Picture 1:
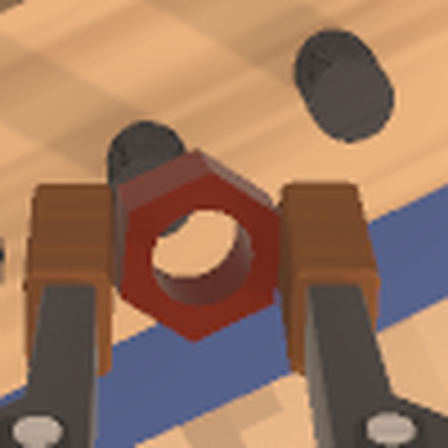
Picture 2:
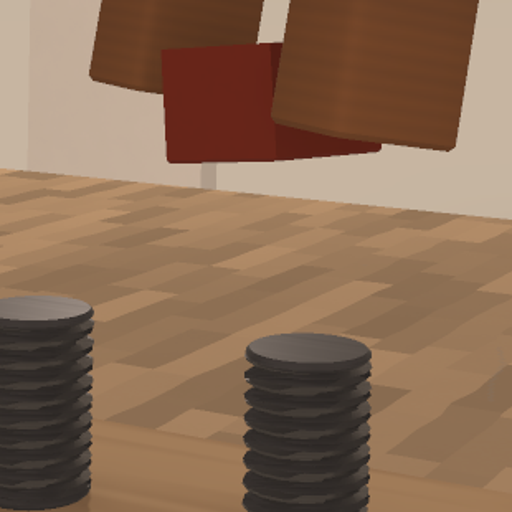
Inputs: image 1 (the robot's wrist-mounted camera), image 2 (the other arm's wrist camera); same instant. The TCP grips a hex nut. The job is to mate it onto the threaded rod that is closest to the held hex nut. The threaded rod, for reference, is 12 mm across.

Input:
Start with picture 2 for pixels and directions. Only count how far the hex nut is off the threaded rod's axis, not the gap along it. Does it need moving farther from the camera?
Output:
No.

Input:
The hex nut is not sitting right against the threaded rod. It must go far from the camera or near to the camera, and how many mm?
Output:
Near to the camera, by 1.8 mm.

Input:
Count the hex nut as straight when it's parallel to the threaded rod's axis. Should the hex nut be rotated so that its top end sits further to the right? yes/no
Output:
yes

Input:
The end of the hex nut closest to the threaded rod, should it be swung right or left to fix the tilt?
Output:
It should be swung left.

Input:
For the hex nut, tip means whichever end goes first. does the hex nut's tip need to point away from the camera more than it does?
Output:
yes
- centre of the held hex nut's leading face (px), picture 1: (188, 231)
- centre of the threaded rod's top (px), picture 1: (152, 200)
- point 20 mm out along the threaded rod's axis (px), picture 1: (160, 252)
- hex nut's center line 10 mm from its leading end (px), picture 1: (202, 258)
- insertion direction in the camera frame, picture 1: [-0.04, -0.24, 0.97]
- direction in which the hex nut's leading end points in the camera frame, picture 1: [-0.14, -0.23, 0.96]
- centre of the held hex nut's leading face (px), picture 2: (272, 154)
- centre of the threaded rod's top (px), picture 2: (308, 347)
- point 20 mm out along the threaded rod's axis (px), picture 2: (312, 128)
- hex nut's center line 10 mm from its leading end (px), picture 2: (266, 46)
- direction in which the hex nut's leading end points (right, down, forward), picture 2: [0.05, 1.00, -0.07]
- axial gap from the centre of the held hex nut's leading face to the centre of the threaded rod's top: 17.3 mm
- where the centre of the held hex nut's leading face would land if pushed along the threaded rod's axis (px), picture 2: (269, 341)
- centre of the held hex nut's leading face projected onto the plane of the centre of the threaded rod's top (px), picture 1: (179, 187)

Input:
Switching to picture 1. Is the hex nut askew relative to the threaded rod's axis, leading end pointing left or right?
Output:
left
